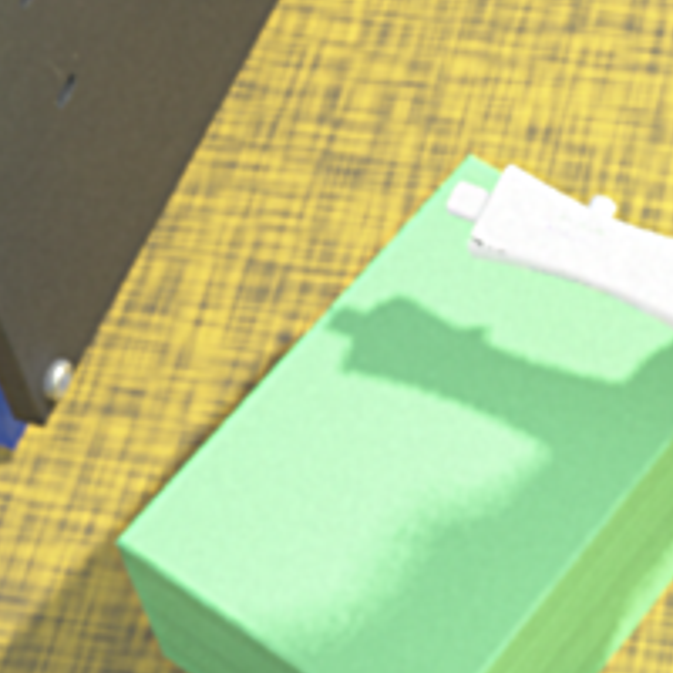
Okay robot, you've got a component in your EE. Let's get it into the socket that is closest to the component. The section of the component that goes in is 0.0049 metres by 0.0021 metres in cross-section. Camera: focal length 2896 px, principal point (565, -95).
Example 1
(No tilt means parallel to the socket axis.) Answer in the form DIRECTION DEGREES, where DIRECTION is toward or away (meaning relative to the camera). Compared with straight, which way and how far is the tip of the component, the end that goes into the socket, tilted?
away 4
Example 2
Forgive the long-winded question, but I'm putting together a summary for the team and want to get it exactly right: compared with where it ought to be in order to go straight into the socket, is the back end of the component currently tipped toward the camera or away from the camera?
Toward
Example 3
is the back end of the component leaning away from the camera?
no
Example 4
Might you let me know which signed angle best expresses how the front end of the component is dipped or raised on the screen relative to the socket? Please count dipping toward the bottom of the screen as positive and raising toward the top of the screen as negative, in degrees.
-6°
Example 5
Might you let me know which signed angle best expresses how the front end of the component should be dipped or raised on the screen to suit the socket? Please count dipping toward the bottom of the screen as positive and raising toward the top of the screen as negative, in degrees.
+6°
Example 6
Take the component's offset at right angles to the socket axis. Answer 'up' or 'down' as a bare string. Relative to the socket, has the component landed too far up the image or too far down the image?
down
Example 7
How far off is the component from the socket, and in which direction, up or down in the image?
1.3 mm down
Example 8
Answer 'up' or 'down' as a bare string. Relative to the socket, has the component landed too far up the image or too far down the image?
down
